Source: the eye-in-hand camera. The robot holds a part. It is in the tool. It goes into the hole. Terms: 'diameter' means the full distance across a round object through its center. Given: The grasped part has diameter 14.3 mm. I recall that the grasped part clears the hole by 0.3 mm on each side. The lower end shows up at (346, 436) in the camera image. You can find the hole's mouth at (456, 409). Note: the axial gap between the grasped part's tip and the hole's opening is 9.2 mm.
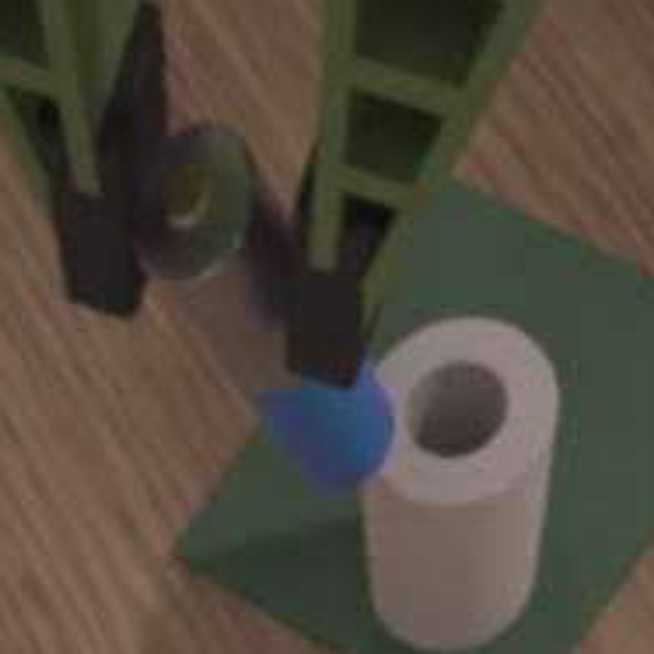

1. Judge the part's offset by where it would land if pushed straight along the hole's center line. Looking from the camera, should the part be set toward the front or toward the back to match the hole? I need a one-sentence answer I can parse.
It should be set toward the back.
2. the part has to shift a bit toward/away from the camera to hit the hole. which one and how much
away, 9.0 mm
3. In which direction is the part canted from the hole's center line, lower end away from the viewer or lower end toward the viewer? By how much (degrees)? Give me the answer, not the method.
13° away
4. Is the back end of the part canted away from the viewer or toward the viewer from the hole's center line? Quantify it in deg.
13° toward
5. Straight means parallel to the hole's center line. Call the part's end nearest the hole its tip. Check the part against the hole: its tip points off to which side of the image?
Right
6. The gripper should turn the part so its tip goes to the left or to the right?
So the tip goes to the left.
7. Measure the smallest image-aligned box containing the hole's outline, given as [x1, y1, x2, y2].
[404, 361, 508, 457]
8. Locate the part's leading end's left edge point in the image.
(299, 451)
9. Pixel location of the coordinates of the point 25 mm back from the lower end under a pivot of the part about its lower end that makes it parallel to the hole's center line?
(331, 276)
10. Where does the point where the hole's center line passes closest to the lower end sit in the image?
(457, 357)
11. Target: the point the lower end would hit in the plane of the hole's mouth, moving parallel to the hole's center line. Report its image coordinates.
(351, 483)
